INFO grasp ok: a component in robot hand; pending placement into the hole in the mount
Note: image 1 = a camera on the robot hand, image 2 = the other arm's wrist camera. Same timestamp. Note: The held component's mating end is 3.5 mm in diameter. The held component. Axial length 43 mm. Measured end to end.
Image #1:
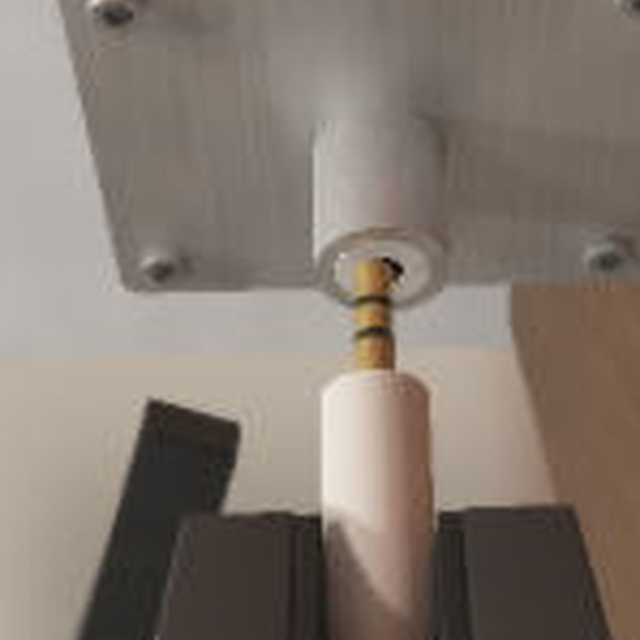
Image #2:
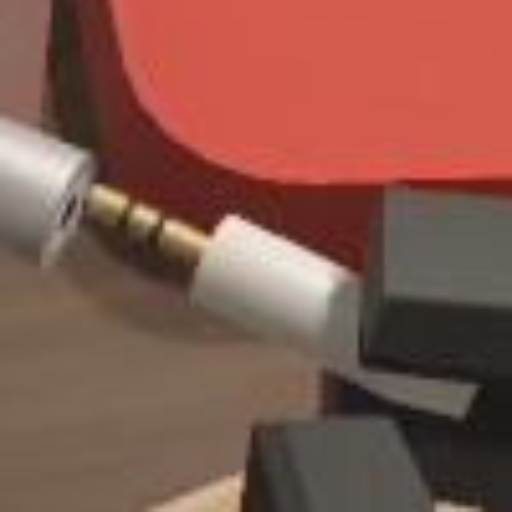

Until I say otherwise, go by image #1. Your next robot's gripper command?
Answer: Swing the component's rear end 3 degrees toward the viewer, pivoting on its tip. Shift the component 1 mm to the right and 2 mm away from the viewer. Then slide it straight in.
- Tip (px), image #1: [372, 266]
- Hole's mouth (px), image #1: [382, 271]
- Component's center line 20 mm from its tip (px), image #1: [377, 457]
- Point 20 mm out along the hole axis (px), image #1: [386, 453]
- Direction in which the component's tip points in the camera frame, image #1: [-0.02, -0.90, 0.44]
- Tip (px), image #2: [87, 197]
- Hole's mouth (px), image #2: [68, 212]
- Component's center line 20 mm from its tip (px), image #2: [264, 283]
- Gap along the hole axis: 1 mm
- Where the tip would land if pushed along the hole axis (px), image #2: [77, 192]
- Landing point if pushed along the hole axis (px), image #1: [372, 256]
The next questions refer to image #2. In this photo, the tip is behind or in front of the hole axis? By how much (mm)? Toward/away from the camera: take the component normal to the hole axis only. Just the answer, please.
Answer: 1 mm behind
